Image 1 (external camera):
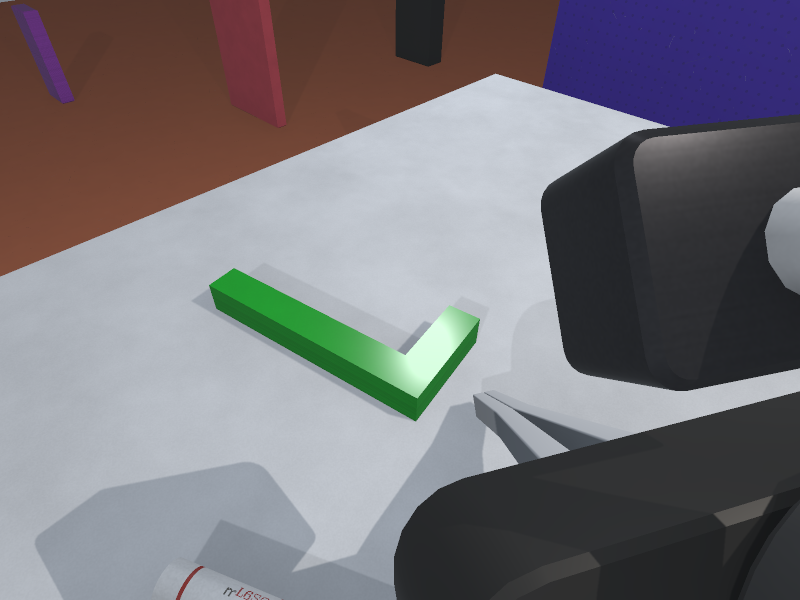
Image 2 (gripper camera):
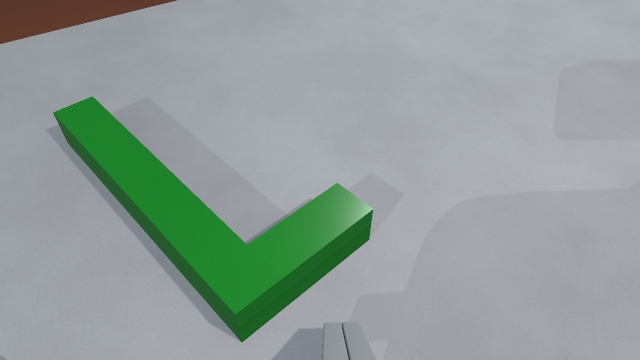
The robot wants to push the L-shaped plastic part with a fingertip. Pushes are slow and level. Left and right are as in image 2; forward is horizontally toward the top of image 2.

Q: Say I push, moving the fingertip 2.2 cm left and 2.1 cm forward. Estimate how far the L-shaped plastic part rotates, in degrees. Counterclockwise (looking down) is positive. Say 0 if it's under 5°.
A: 0

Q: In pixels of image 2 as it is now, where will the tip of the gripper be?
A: [269, 275]
